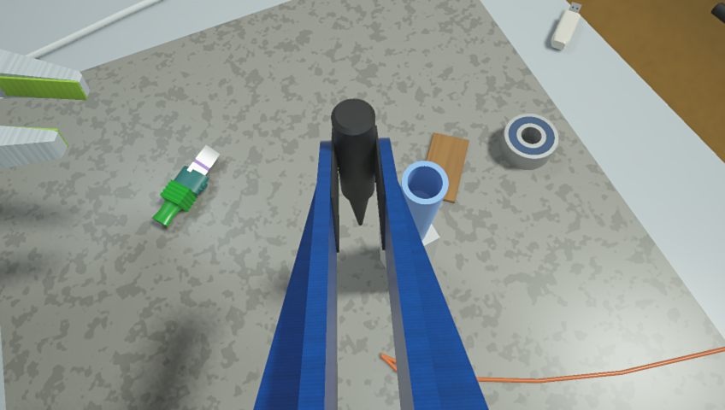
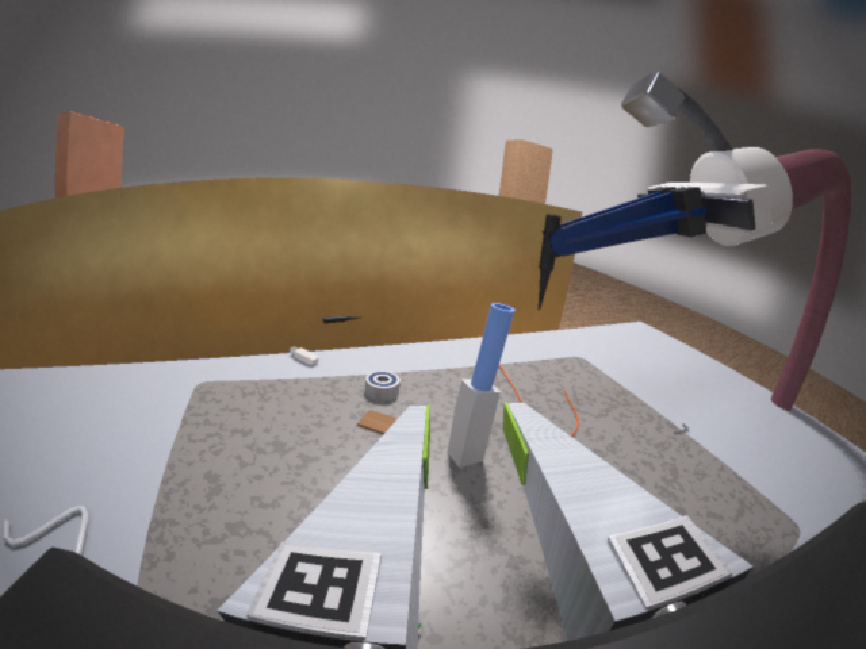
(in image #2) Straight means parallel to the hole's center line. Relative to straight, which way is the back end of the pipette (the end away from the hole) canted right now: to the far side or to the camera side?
Camera side

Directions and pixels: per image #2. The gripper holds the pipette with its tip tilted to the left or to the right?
The tip is tilted to the right.

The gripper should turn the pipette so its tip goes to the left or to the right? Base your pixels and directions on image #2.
So the tip goes to the left.

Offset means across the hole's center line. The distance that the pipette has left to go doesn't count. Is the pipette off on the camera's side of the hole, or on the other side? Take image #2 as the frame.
the camera's side

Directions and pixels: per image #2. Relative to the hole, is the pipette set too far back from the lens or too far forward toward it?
Too far forward toward the lens, 18.4 mm.

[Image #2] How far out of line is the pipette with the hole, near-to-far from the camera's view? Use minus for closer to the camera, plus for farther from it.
-18.4 mm

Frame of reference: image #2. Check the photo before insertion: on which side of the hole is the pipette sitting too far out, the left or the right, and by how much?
The right, 24.6 mm

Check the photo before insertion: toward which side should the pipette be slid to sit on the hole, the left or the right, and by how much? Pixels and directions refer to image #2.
The left, 24.6 mm
